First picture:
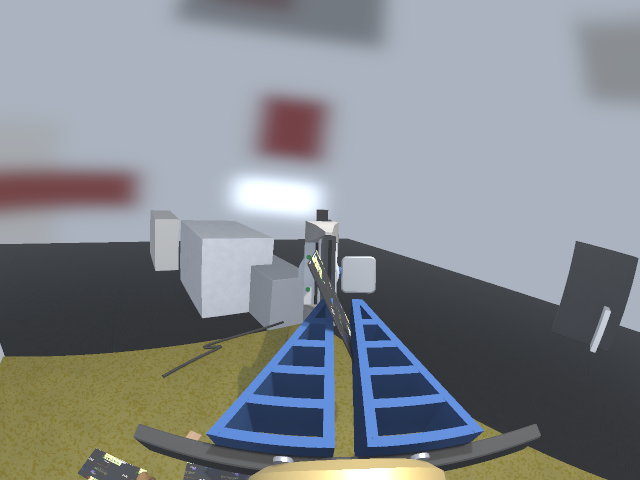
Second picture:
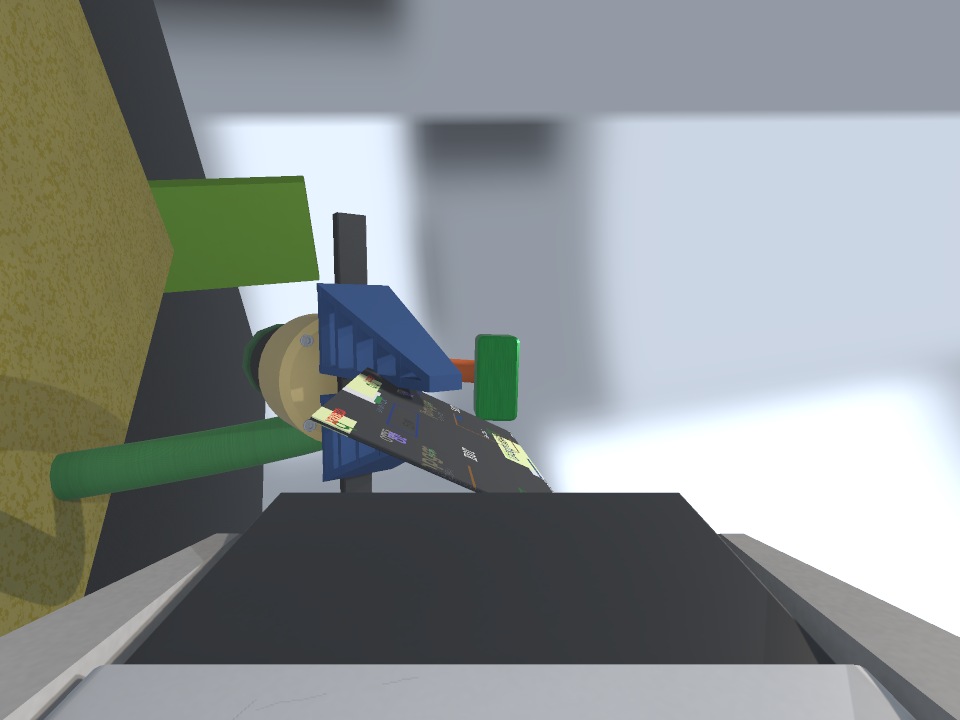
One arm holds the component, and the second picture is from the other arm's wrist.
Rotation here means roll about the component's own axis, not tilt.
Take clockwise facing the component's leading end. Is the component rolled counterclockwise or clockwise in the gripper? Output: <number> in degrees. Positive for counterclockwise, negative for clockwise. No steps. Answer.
-26

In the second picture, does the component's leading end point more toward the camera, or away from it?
toward

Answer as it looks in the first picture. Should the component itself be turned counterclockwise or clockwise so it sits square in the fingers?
clockwise

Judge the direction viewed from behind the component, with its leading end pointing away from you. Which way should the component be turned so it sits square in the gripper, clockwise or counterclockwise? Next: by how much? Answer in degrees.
26° clockwise
